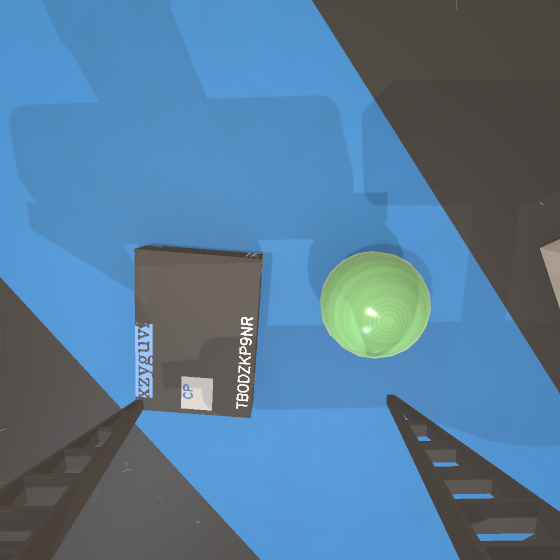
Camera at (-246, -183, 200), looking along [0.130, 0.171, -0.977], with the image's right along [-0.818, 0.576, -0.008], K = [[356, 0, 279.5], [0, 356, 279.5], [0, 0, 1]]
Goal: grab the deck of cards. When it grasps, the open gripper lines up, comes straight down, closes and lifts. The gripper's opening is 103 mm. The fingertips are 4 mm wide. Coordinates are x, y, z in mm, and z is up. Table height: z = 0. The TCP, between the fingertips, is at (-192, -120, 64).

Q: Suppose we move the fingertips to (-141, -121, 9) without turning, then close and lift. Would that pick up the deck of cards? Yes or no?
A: Yes
